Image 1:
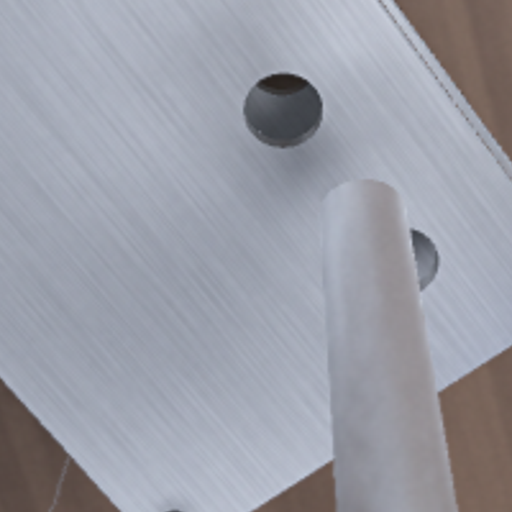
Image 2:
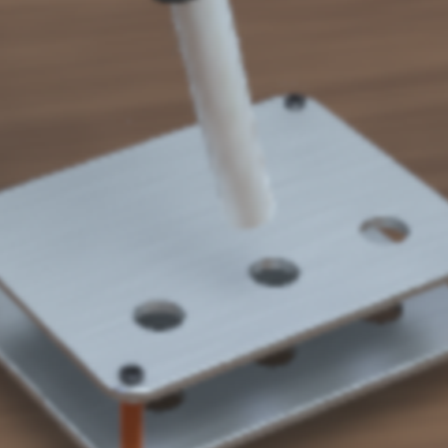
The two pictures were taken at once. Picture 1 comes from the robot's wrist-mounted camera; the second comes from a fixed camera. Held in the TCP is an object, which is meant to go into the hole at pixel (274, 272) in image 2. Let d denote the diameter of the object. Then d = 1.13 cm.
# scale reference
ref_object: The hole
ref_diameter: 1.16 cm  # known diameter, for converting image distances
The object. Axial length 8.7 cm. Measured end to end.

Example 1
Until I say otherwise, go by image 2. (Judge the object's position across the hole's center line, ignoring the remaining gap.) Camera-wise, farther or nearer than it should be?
Nearer
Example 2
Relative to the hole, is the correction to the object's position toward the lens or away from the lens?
Away from the lens
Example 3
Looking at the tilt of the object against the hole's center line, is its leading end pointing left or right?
right
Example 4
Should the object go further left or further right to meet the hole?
right
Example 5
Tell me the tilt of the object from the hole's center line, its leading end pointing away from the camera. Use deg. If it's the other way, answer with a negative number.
0
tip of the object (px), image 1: [362, 214]
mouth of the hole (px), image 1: [283, 110]
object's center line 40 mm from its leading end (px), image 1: [392, 476]
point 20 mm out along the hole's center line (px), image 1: [285, 167]
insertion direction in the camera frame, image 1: [-0.03, -0.24, 0.97]
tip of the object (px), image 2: [248, 214]
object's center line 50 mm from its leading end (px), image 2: [200, 9]
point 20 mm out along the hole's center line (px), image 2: [277, 196]
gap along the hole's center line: 21.8 mm
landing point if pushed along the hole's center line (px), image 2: [246, 297]
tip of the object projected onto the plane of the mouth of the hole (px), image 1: [350, 148]
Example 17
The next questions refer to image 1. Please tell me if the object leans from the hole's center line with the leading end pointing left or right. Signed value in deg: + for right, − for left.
1
